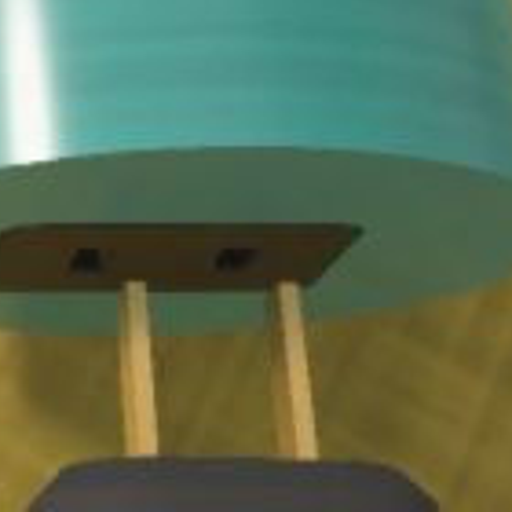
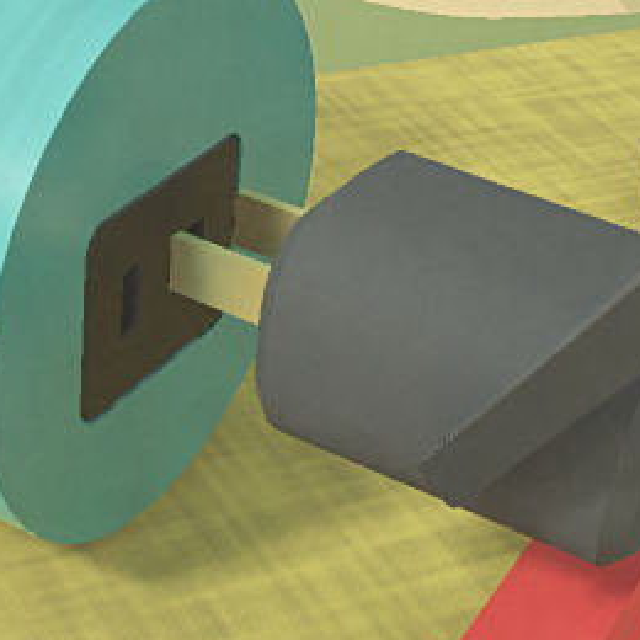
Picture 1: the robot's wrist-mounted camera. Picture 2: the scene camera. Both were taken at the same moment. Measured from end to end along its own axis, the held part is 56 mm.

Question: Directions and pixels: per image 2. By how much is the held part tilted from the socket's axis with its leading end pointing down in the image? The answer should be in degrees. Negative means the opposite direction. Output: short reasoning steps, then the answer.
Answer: Leading end at (204, 236)
30 mm back along its center line: (451, 332)
If it were straight, that would be at (454, 329)
The difference has a component of 3.2 px down in the image
At about 10.0 px/mm, that's 3.2 / 10.0 = 0.3 mm
Its back end leans asin(0.3 / 30) = 1° that way, so its leading end points up in the image
Answer: -1

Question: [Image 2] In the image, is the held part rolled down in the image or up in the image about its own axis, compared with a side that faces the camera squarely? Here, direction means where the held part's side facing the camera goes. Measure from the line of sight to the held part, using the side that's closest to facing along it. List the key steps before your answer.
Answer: Across its leading end, its midline runs from (202, 262) to (206, 210)
Square to the camera, that would run from (194, 264) to (214, 208)
So it's rolled about 32° down in the image
Answer: down
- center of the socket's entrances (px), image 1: (163, 260)
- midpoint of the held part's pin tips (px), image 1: (204, 286)
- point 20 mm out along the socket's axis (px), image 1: (188, 507)
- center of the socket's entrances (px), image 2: (162, 278)
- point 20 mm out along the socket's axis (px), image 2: (322, 339)
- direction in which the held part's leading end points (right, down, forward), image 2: [-0.84, -0.39, 0.38]
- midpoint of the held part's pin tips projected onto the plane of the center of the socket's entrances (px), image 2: (177, 226)
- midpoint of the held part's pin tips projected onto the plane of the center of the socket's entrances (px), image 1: (199, 245)

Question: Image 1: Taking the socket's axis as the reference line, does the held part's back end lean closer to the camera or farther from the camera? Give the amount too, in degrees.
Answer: 0°
